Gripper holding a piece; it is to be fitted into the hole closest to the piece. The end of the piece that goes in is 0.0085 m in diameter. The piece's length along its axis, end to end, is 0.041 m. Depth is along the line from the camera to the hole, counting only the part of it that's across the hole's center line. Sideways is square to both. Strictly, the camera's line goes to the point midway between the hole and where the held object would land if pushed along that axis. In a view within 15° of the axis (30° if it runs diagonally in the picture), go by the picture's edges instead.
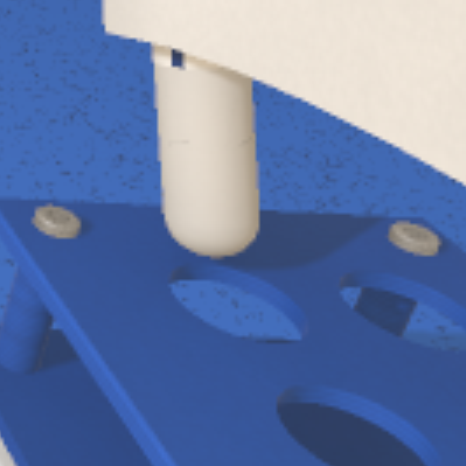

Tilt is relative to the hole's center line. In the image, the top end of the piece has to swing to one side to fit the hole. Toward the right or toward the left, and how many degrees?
Toward the right, 19.4°
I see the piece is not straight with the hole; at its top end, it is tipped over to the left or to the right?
It is tipped to the left.
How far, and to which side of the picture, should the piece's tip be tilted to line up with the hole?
19.4° to the left
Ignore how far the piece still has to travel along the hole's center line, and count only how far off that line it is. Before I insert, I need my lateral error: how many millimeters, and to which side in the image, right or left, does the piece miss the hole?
3.3 mm, left
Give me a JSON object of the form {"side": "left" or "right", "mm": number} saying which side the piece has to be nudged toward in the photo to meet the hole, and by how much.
{"side": "right", "mm": 3.3}
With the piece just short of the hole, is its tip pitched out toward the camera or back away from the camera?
Out toward the camera
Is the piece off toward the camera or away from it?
away
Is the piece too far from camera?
Yes
